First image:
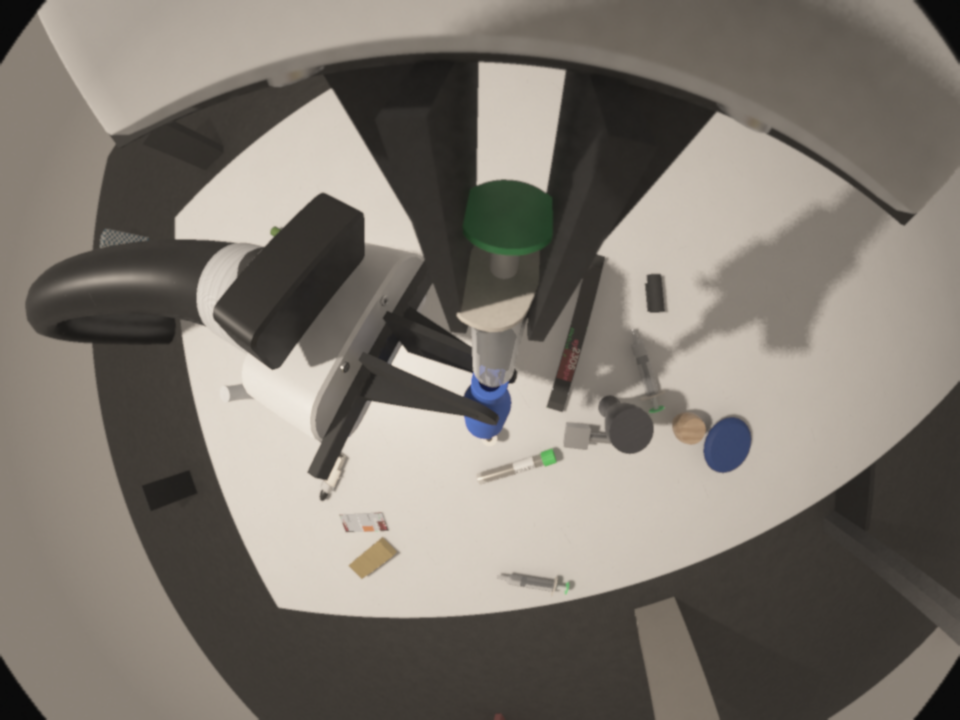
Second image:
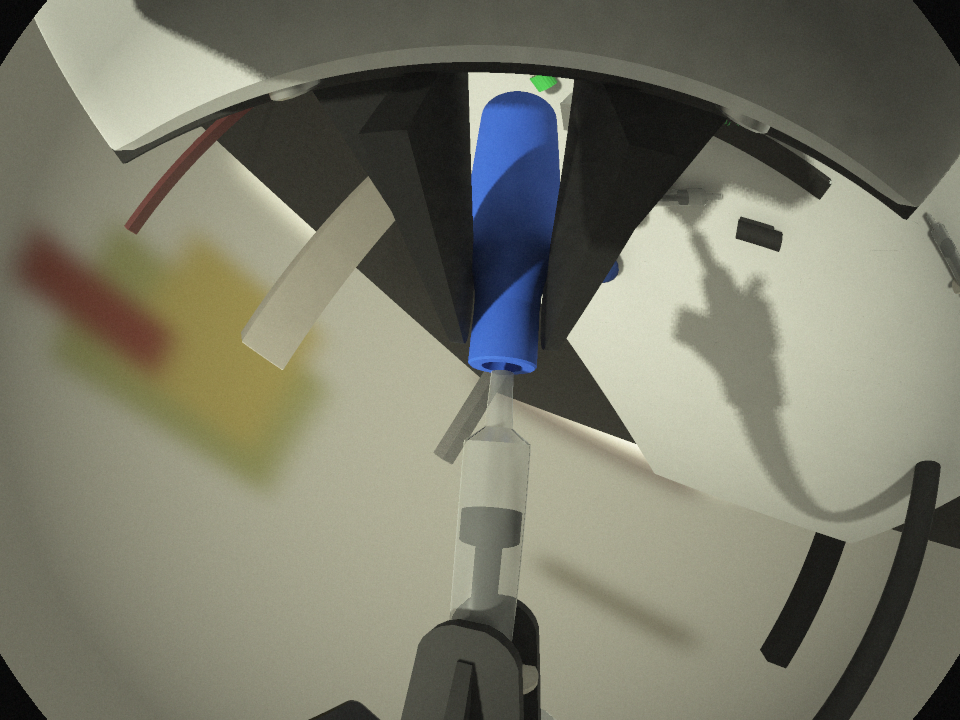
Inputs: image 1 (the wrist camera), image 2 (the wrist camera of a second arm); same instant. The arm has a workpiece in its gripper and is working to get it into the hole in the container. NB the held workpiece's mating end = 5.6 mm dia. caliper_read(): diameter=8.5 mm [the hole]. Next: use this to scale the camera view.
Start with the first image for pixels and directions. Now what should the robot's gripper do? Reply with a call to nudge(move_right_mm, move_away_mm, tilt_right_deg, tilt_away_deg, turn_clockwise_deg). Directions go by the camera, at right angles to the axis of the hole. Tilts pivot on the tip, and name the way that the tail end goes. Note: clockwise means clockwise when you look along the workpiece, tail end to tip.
nudge(-0.8, 0.1, 1, -1, 0)
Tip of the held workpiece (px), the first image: (492, 380)
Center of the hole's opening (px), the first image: (489, 381)
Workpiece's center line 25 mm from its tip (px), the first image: (494, 354)
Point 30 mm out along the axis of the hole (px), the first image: (494, 350)
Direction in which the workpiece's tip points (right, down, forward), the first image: [0.00, 0.37, 0.93]
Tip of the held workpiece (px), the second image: (502, 372)
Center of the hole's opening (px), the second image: (502, 367)
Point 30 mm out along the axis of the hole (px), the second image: (488, 516)
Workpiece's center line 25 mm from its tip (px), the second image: (493, 496)
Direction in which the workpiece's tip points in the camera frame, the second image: [0.08, -0.96, 0.26]
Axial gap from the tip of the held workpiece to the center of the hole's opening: 0.9 mm
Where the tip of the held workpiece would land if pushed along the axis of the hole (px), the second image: (502, 368)
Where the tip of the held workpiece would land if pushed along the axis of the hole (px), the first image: (492, 381)
